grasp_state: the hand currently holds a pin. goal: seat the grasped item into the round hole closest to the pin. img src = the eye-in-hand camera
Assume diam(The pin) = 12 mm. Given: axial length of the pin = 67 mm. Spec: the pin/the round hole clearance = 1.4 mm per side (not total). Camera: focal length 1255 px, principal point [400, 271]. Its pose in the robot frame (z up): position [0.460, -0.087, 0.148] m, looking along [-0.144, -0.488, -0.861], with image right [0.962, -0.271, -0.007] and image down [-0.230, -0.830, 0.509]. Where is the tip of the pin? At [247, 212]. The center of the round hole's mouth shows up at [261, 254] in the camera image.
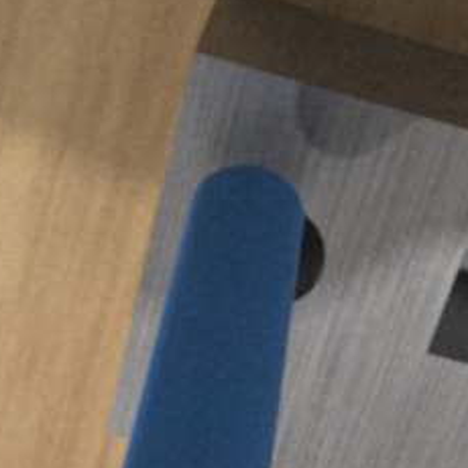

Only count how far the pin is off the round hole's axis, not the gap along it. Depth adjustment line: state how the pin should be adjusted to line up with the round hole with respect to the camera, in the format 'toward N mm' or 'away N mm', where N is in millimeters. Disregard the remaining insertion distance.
away 8.8 mm

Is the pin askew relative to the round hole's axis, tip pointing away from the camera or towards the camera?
Towards

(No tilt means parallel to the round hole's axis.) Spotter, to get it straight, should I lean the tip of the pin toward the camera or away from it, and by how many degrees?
Away from the camera, 7°

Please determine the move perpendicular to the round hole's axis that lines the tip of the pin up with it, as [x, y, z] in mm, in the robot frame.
[-2.3, -8.9, 0.0]

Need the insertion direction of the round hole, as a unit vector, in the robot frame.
[0.00, 0.00, -1.00]

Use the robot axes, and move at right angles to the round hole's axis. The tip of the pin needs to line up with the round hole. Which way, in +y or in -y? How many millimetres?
-y, 8.9 mm

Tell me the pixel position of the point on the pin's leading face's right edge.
[303, 224]

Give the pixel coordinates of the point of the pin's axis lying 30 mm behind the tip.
[209, 411]

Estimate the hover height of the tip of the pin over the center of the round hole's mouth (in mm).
7.3 mm

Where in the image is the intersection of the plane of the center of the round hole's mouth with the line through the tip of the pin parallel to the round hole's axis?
[255, 181]
